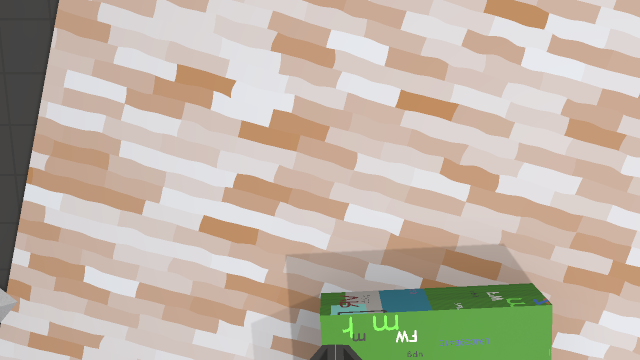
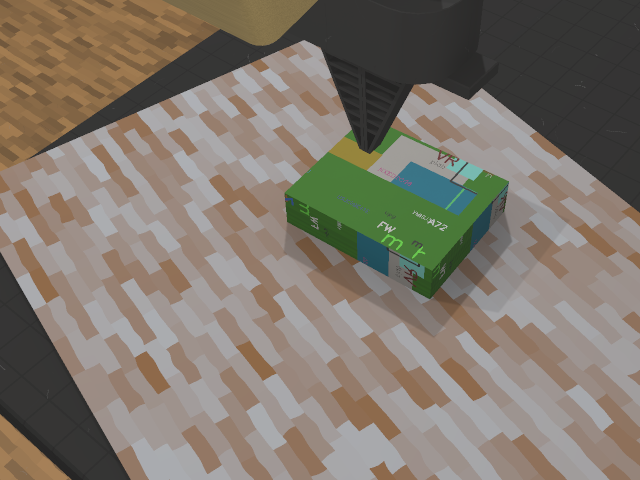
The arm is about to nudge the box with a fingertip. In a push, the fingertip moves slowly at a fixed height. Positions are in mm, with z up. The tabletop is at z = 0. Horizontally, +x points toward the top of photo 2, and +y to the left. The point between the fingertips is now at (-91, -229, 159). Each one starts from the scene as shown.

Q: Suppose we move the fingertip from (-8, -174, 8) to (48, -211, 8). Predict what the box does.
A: It slides, and turns clockwise by about 35° (seen from above).

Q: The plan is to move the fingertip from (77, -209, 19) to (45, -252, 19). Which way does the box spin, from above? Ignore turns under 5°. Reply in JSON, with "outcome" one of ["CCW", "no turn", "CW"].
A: {"outcome": "CW"}

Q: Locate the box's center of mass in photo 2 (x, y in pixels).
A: (396, 202)
